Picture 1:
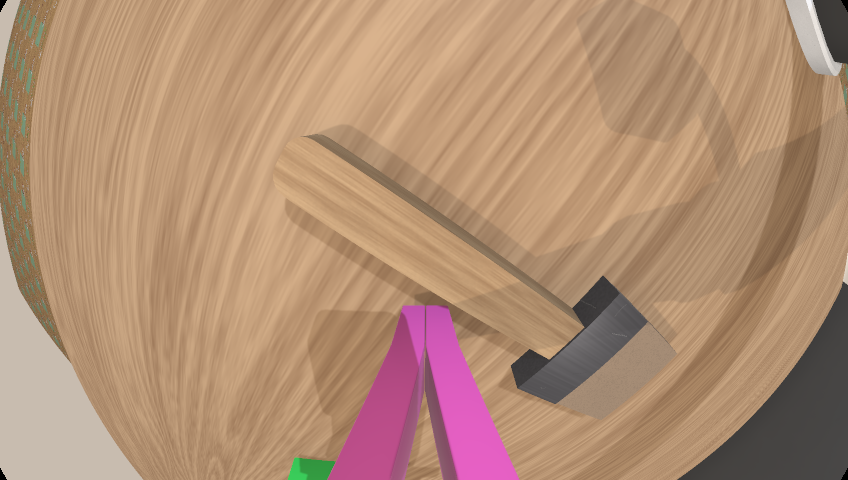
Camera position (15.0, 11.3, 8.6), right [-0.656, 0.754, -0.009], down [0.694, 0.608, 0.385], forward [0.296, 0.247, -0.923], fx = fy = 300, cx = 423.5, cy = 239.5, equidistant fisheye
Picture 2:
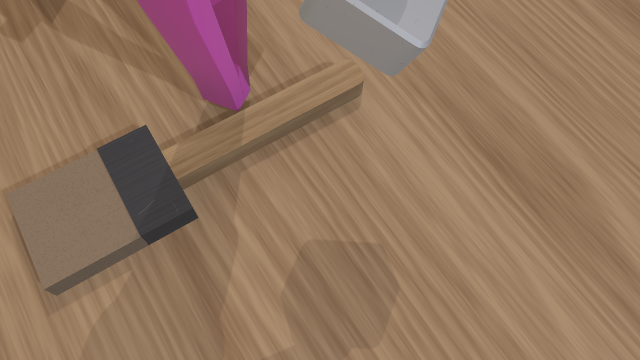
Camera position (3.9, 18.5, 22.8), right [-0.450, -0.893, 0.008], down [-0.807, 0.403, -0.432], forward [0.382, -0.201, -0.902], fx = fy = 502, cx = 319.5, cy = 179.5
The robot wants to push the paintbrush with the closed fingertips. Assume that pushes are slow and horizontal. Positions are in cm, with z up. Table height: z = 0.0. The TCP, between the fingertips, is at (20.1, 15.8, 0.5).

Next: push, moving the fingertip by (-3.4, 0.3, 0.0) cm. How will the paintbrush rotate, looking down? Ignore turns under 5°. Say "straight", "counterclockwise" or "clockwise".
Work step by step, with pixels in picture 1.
The push goes from (425, 330) to (503, 271).
In picture 1, it goes mostly right.
The center of mass is at (563, 335).
The push's line passes above the center of mass.
Pushing right, above the center of mass, turns it clockwise.
Answer: clockwise

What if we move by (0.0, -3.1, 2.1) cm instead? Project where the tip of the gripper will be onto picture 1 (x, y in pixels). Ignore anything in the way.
(335, 317)

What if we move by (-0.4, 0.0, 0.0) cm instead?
(433, 322)
